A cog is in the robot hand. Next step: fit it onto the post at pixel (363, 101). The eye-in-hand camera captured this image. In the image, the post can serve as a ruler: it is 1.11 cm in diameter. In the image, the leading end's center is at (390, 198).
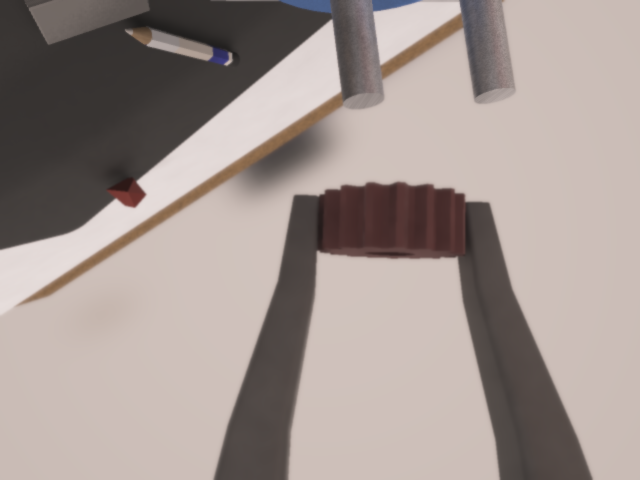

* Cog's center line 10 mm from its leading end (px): (389, 241)
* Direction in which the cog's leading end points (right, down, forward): [0.04, -0.99, 0.10]
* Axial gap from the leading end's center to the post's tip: 28.6 mm
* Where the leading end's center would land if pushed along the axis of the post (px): (375, 78)

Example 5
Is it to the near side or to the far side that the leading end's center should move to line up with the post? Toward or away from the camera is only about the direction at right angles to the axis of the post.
Far side

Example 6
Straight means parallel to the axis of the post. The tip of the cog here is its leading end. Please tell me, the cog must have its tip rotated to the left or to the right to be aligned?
To the left.

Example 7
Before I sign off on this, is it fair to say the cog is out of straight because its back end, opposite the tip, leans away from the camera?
No
